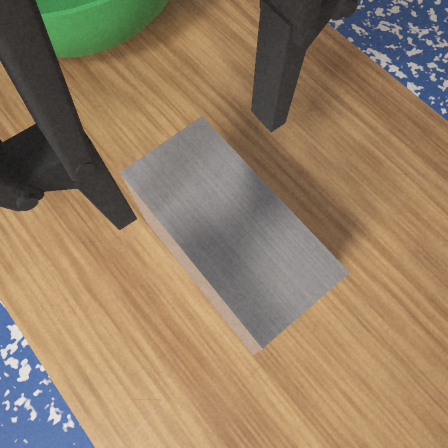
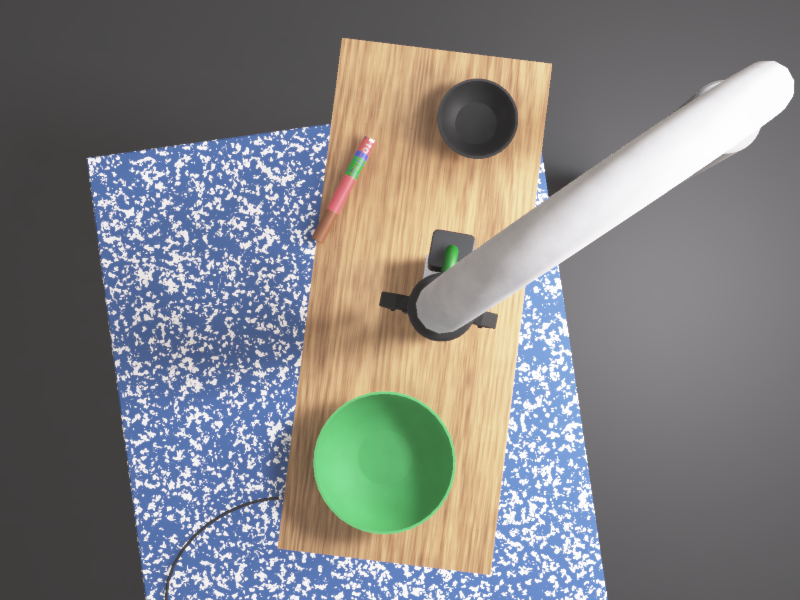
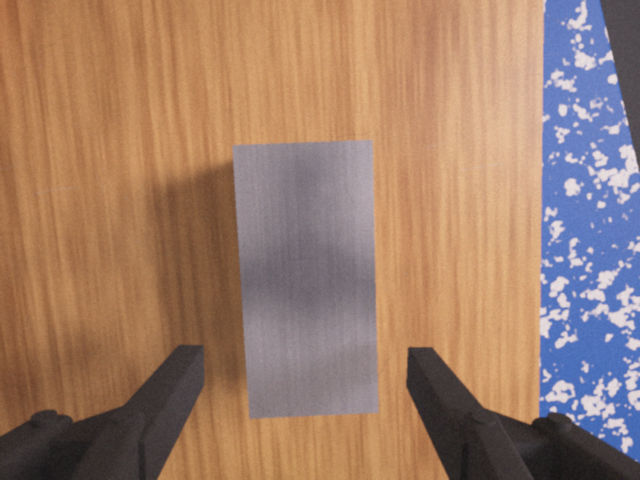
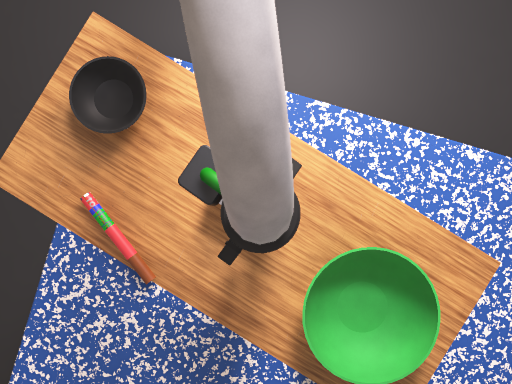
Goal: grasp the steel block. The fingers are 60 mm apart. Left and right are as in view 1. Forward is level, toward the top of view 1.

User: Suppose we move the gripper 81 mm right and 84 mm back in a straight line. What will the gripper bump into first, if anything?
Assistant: Nothing
